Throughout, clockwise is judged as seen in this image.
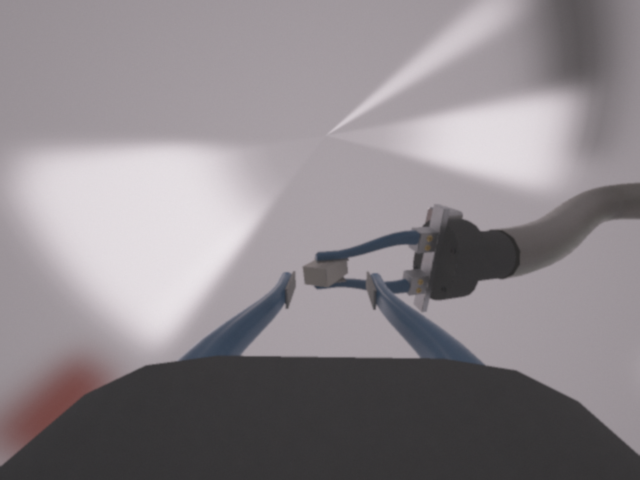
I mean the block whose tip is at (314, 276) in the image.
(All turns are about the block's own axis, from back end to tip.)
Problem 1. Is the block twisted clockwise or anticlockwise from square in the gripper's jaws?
Anticlockwise
